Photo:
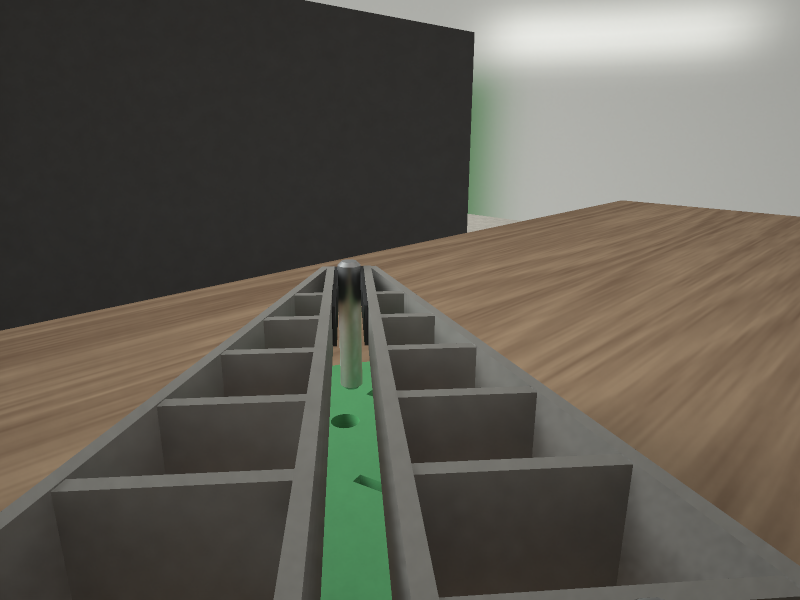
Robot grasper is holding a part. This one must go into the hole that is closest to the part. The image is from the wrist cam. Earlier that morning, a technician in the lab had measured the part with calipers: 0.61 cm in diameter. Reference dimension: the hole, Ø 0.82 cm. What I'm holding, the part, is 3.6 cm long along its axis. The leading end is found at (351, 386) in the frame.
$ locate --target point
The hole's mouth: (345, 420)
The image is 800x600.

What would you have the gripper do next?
Move the part 0.0021 m left and 0.0022 m away from the camera. Then slide it straight in.
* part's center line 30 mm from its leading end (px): (349, 283)
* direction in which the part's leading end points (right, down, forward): [0.00, 0.96, 0.28]
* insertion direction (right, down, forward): [0.00, 0.96, 0.28]
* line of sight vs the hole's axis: 61 degrees
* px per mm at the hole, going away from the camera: 1.7
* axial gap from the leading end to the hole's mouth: 0.0119 m
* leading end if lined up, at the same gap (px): (344, 383)
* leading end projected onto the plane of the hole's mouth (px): (352, 424)
